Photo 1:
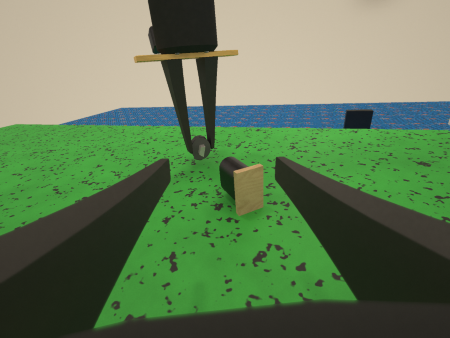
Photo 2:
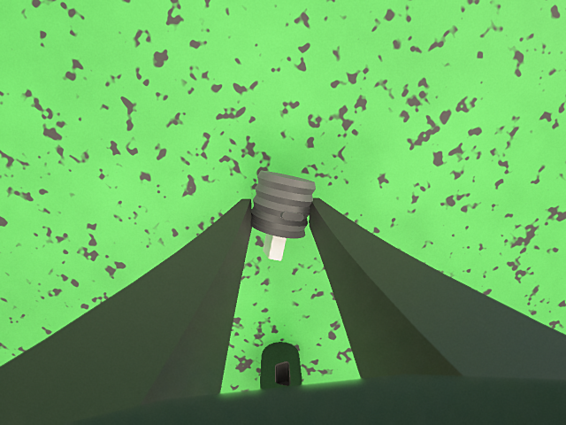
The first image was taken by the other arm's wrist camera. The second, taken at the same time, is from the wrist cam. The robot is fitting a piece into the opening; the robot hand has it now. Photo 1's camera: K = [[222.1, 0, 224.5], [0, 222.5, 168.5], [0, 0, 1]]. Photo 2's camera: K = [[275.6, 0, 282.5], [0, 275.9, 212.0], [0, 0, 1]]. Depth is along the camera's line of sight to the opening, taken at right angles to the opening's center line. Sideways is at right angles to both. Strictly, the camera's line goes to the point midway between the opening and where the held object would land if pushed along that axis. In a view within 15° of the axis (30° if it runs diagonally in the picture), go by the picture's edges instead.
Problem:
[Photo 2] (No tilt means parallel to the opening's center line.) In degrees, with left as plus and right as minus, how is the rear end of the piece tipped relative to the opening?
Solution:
-12°
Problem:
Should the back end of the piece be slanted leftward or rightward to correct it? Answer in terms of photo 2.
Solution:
It should be slanted leftward.
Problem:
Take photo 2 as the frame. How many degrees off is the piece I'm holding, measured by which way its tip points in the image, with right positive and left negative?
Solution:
-12°
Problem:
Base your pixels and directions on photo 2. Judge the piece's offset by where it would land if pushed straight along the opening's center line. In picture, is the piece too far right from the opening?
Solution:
No
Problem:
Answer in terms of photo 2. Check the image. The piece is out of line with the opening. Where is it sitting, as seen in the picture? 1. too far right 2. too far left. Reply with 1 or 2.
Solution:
2
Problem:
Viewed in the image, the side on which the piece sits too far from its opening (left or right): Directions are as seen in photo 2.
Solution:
Left
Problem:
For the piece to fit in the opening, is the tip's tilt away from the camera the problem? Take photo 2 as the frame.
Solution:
No
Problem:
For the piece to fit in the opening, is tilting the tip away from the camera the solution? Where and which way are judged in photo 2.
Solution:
Yes
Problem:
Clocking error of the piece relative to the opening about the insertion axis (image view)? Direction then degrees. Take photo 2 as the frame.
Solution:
CCW 17 deg
